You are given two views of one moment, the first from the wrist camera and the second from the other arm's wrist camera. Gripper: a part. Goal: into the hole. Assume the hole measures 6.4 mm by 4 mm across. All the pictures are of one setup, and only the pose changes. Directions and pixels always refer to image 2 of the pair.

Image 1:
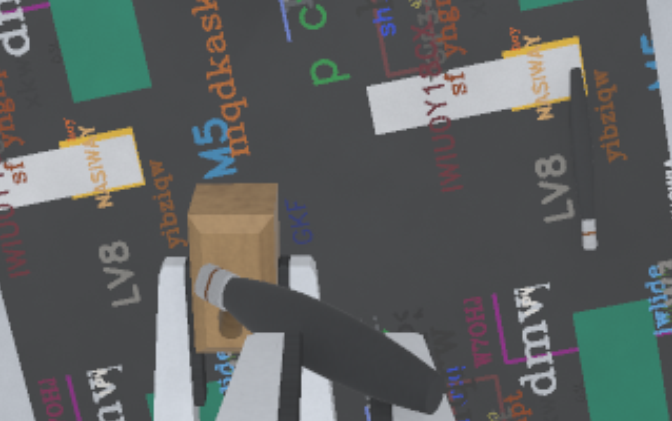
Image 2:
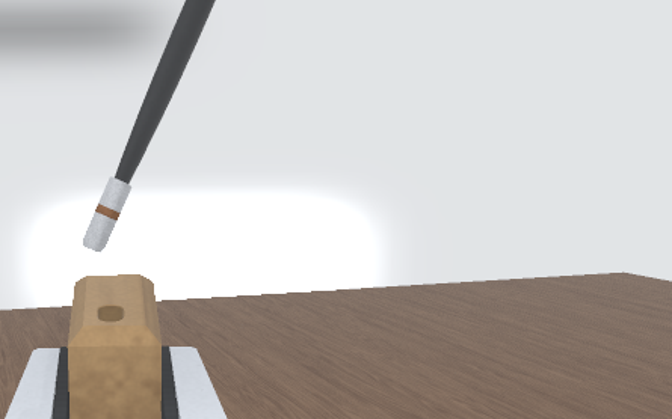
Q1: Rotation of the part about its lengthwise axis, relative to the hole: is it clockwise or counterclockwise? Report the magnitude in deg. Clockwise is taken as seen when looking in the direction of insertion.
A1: 23° clockwise
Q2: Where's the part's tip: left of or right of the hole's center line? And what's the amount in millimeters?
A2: 3 mm left
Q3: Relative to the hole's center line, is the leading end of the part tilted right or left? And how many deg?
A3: 25° left
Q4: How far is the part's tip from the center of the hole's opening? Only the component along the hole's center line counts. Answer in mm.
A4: 7 mm

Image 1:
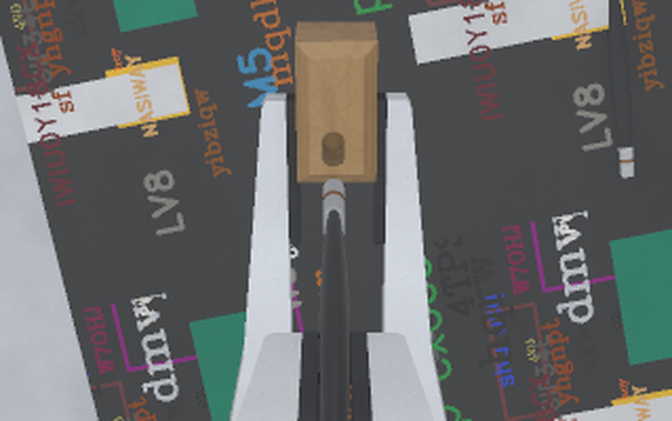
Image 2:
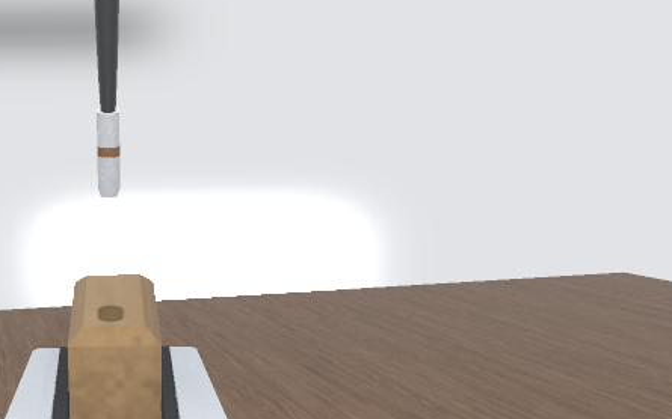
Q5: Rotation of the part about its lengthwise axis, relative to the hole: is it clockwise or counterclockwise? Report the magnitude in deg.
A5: 0°
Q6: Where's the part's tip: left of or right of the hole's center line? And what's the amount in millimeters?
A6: 0 mm
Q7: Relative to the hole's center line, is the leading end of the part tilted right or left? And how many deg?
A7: 0°
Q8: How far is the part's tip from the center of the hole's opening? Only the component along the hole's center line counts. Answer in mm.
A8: 19 mm
